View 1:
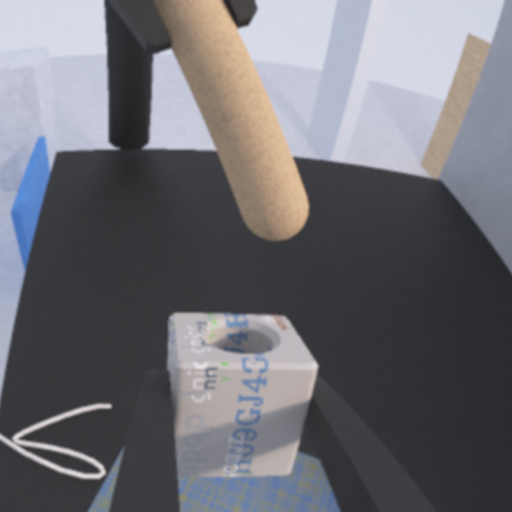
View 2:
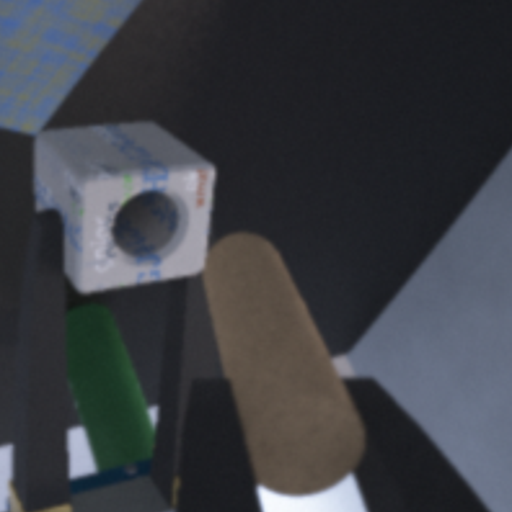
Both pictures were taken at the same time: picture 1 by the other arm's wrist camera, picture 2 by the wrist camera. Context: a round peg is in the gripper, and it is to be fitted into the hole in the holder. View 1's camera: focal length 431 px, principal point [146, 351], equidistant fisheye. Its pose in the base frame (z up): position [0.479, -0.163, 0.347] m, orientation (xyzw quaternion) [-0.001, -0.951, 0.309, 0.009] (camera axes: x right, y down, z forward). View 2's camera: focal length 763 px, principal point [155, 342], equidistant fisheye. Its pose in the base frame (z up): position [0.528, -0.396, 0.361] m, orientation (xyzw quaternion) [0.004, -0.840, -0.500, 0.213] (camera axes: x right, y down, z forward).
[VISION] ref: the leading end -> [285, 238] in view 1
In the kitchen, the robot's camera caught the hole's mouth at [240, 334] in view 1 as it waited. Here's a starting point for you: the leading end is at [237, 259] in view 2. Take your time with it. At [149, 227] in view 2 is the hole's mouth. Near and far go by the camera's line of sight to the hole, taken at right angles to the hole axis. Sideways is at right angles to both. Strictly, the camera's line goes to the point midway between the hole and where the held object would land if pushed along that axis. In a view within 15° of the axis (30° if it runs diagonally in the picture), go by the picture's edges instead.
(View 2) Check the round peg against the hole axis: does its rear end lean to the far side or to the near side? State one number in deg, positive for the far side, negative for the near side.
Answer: -22
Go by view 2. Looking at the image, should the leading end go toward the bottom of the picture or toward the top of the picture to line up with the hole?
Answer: down
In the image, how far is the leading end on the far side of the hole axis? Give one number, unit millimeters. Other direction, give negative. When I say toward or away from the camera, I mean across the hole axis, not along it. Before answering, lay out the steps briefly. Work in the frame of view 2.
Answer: View 2: leading end at [237, 259], hole at [149, 227]
View 1: leading end at [285, 238], hole at [240, 334]
Let g be the gap along the axis, d the offset away from view 2's camera, and s the offset downward in view 2
s ≈ -9.9 mm
In view 2 it looks 20.8 mm out along the axis: 0.58 g + 0.81 d + 0.03 s = 20.8
In view 1 it looks 28.4 mm out along the axis: 0.91 g - 0.22 d - 0.35 s = 28.4
Solving: g = 28.7 mm, d = 5.5 mm
=> 5.5
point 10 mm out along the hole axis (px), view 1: [243, 302]
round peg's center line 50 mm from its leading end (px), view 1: [219, 71]
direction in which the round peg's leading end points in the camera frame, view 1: [0.38, 0.87, 0.30]
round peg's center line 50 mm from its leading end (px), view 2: [271, 352]
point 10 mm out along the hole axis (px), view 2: [164, 243]
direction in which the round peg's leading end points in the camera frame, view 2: [-0.03, -0.45, 0.89]
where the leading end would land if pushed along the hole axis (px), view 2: [185, 212]
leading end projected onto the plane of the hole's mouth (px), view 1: [273, 331]
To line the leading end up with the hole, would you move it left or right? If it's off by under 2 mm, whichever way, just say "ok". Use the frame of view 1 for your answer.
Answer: left
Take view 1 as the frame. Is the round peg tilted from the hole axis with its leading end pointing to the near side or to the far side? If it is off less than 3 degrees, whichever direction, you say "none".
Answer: none
